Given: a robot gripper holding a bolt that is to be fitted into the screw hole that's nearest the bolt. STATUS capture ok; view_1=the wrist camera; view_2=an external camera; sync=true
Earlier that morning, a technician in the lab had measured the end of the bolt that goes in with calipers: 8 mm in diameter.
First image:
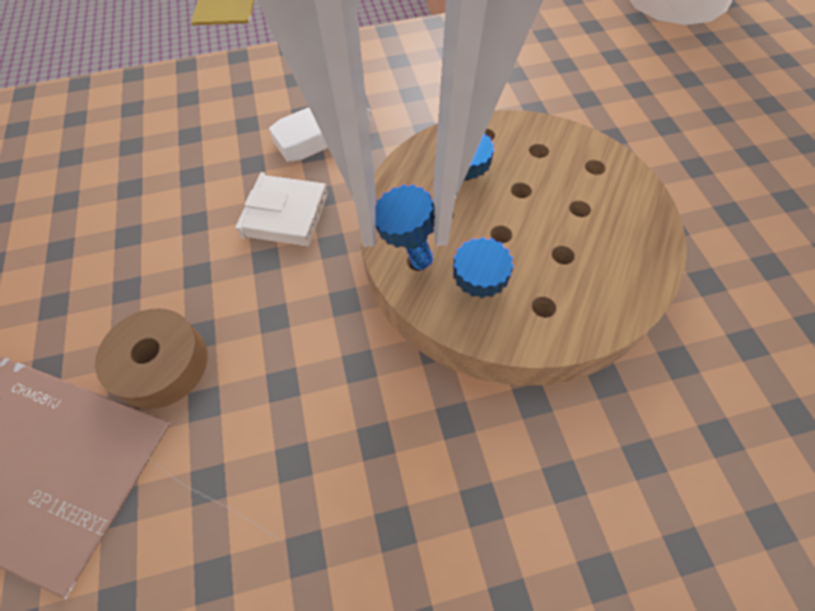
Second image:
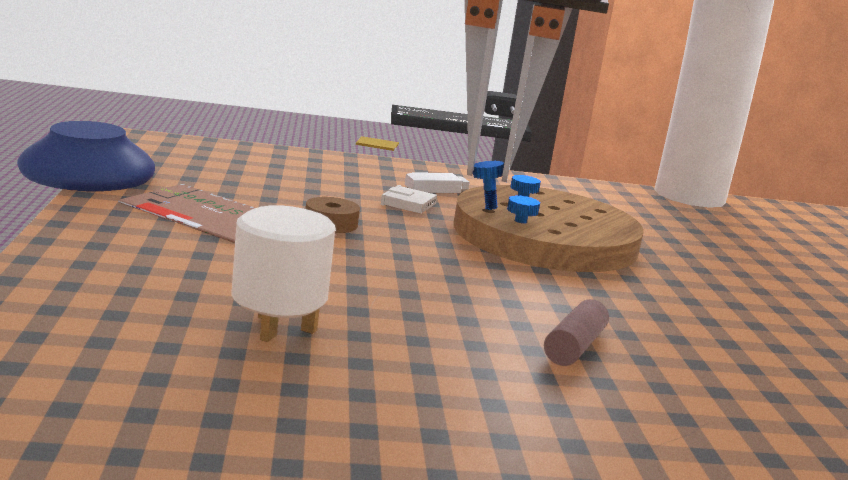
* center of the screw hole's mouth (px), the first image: (418, 261)
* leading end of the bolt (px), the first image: (422, 260)
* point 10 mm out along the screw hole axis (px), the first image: (418, 244)
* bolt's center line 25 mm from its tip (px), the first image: (404, 214)
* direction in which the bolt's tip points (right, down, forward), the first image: [0.25, 0.48, 0.84]
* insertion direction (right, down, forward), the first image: [0.02, 0.49, 0.87]
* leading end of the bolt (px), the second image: (491, 208)
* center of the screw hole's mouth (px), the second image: (488, 210)
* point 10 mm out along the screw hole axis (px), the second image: (491, 195)
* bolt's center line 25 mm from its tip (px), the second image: (488, 168)
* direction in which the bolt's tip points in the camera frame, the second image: [0.09, 0.95, 0.29]
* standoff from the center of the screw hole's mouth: 2.4 mm
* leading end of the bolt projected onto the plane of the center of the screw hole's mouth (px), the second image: (490, 211)
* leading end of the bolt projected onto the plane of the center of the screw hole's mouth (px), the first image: (422, 264)
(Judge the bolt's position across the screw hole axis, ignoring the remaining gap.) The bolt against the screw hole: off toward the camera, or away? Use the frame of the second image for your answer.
toward the camera
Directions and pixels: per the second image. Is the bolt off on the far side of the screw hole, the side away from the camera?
No
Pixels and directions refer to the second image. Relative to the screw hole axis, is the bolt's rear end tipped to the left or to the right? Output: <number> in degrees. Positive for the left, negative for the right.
13
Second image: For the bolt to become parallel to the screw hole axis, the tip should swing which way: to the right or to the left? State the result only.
left
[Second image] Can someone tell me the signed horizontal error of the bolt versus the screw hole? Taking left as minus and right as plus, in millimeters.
+1.5 mm
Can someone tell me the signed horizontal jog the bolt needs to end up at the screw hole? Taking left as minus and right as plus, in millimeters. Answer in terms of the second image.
-1.5 mm
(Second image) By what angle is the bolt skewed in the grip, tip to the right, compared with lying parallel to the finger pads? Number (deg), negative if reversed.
14
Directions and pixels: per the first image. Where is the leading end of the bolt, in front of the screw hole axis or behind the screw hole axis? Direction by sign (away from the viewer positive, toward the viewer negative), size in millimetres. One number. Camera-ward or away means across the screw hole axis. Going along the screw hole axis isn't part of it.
-1.3
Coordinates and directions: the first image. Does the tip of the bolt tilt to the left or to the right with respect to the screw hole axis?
right
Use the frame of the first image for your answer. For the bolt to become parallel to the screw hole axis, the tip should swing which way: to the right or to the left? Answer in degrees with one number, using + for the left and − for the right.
13
